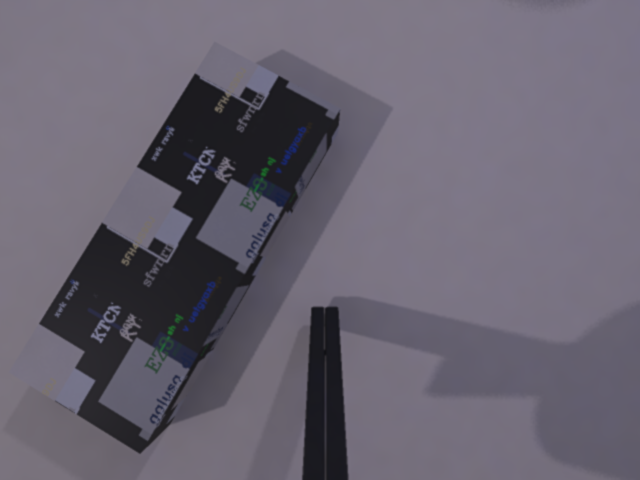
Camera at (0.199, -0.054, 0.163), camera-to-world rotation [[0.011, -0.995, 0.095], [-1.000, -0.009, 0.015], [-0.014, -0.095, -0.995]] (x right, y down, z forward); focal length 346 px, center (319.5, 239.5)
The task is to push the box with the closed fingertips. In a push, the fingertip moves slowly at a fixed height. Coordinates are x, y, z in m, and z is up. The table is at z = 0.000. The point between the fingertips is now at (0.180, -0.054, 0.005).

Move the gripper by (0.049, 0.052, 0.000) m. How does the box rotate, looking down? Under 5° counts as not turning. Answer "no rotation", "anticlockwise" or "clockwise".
anticlockwise
